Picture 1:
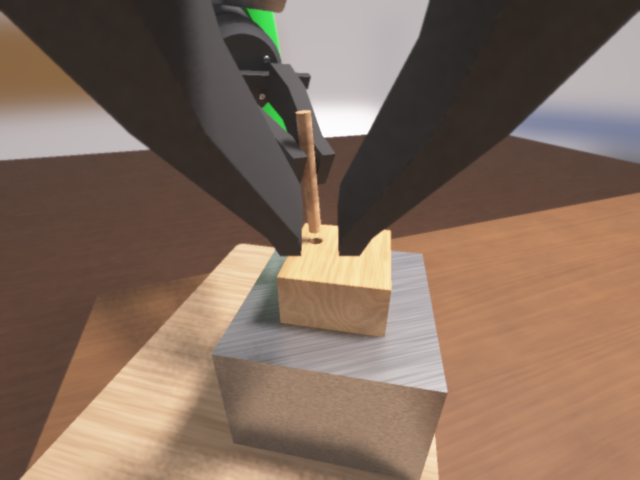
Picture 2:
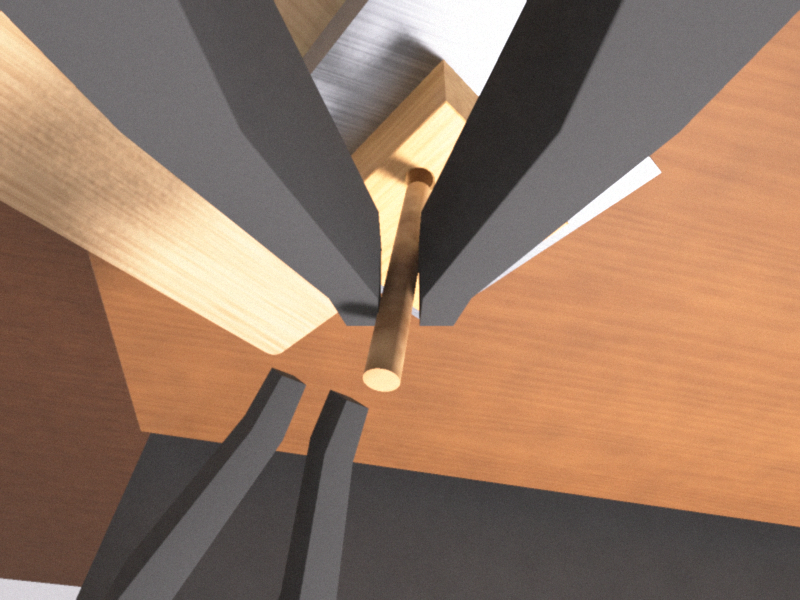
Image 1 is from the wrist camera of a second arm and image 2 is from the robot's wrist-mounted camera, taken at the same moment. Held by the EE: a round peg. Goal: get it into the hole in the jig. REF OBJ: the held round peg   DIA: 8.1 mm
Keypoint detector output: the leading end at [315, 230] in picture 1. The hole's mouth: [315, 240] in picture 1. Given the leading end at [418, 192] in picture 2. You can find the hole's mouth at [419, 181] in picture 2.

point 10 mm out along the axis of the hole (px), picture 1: [315, 227]
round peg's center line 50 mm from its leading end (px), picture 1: [307, 155]
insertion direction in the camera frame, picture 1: [0.00, 0.87, 0.49]
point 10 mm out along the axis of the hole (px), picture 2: [418, 197]
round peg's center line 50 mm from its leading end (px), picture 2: [396, 302]
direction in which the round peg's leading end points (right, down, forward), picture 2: [0.13, -0.70, 0.70]
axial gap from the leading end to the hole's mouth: 7.5 mm
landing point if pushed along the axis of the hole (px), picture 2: [418, 180]
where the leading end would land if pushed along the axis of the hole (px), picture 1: [315, 240]
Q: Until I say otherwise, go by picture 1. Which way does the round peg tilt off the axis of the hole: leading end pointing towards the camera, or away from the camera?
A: away
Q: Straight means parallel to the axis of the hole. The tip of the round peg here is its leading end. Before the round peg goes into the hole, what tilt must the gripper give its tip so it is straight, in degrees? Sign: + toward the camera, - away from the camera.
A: +2.7°
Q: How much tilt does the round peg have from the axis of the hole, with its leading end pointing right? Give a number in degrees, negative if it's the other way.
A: 4.4
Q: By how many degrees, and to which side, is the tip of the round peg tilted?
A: 4.4° to the right
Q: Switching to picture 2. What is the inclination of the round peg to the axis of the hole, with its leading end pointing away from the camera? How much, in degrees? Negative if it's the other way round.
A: 0.0
